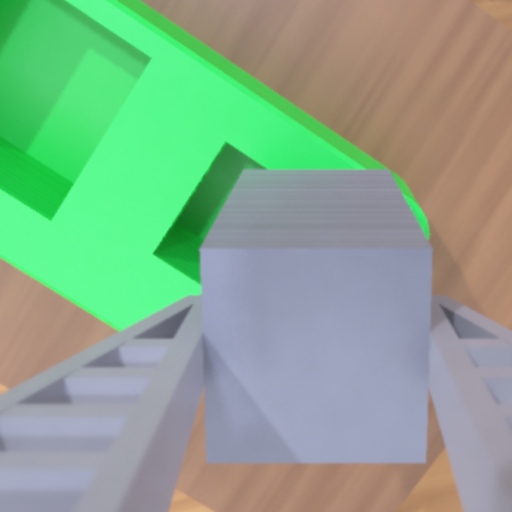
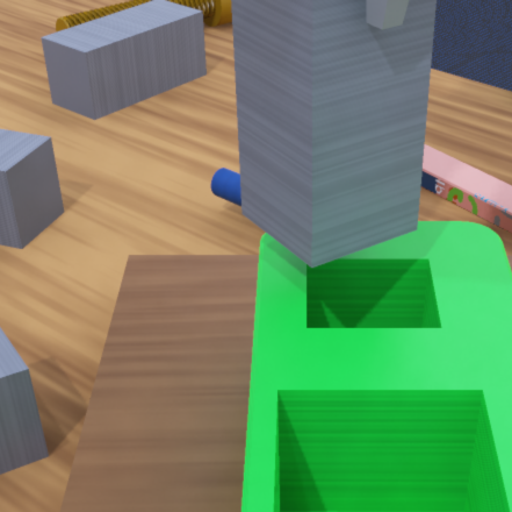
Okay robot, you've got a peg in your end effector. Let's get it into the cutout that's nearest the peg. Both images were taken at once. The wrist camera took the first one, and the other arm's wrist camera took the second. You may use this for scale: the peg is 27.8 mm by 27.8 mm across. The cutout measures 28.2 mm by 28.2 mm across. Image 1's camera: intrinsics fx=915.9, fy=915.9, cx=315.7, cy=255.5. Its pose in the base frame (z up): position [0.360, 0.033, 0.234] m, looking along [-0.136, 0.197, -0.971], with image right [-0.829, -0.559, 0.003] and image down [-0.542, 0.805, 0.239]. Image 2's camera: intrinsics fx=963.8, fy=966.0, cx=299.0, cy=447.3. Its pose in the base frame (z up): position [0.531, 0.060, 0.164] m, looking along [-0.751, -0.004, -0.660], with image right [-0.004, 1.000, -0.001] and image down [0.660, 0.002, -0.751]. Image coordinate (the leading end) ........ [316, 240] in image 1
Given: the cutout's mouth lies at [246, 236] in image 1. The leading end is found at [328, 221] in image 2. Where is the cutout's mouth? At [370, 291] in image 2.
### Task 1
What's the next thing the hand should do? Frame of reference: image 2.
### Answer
Turn the peg 34.0° clockwise, as seen from its back end. Move the peg 10 mm right and 11 mm towards the camera. Then slide it straight in.
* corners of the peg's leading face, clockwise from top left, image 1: [243, 169], [389, 169], [386, 309], [245, 309]
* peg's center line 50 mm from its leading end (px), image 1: [316, 317]
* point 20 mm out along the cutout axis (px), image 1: [238, 259]
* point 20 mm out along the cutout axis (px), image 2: [375, 208]
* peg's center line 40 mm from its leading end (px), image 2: [331, 34]
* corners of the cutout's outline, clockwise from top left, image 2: [306, 258], [428, 258], [441, 328], [306, 328]
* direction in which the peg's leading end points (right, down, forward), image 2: [0.01, 0.75, 0.66]
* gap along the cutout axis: 11 mm
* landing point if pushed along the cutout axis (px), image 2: [327, 265]
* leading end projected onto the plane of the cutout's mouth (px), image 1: [316, 228]

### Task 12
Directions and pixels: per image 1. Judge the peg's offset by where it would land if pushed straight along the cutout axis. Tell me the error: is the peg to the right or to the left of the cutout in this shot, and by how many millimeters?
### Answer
To the right, 14 millimeters
